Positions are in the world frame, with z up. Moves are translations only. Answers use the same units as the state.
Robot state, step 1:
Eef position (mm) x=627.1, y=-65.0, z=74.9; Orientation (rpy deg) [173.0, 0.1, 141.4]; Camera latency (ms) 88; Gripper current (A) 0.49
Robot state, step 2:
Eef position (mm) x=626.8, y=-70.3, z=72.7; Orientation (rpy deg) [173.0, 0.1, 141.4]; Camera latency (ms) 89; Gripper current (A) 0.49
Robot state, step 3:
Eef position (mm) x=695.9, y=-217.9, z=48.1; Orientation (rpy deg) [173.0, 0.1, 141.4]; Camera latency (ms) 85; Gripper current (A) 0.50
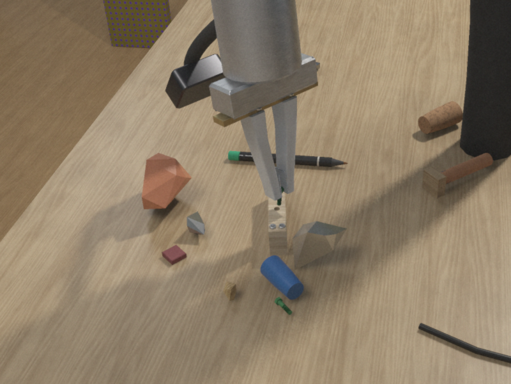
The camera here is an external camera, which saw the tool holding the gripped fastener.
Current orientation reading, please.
[173.0, 0.1, 141.4]
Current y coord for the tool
-217.9
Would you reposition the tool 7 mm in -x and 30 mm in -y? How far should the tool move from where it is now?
x=-7.0, y=-30.0, z=0.0
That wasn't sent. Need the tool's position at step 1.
x=627.1, y=-65.0, z=74.9
